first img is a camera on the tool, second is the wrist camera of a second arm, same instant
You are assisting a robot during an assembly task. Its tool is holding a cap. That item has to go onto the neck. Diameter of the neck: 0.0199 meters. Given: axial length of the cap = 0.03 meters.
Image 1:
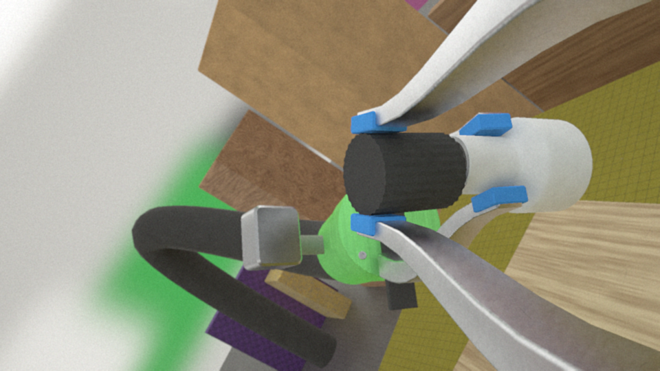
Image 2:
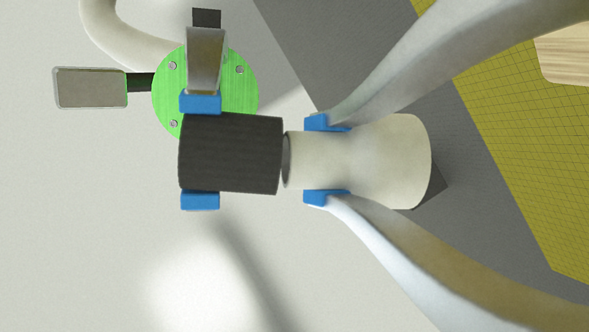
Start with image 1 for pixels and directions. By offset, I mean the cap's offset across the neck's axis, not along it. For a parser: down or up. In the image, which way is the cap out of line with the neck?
down
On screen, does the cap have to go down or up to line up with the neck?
Up
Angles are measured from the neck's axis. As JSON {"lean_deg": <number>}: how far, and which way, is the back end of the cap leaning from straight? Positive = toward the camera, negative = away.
{"lean_deg": 5}
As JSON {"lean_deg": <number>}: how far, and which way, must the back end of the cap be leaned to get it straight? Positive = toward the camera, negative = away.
{"lean_deg": -5}
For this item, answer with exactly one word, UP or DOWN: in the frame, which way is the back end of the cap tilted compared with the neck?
DOWN
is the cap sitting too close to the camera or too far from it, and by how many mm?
too far from the camera, 2.6 mm
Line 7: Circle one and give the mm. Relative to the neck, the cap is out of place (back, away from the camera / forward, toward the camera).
Back, away from the camera, 2.6 mm
